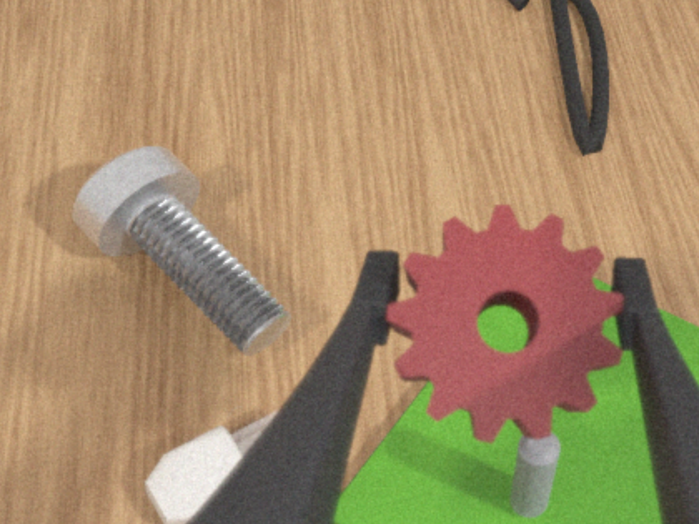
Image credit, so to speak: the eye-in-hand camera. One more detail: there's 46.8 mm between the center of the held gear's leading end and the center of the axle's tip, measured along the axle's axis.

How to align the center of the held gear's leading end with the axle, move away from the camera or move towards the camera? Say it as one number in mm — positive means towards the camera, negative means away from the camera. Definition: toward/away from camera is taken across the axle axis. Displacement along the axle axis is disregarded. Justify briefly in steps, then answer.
Leading end at [500, 332], axle at [540, 442]
Gap along the axis ≈ 46.8 mm
Pushed straight on, it lands at [487, 455]
Its miss has a component of 20.9 px towards the camera
Scale that way ≈ 3.93 px/mm
Offset = 20.9 / 3.93 = 5.3 mm
Answer: -5.3
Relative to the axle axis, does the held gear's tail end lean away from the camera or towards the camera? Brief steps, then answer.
If it were straight, the held gear would be seen about 37° from end-on
It's seen about 6° from end-on
Its tail end leans 37 - 6 = 31° towards the camera, so its leading end points away from the camera
Answer: towards
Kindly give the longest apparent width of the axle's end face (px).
25
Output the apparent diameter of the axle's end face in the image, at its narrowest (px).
22
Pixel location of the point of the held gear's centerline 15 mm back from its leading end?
[506, 324]
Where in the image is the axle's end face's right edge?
[552, 444]
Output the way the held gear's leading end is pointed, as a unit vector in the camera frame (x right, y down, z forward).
[-0.13, 0.19, 0.97]
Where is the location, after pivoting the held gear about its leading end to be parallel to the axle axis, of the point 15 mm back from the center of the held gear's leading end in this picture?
[505, 281]
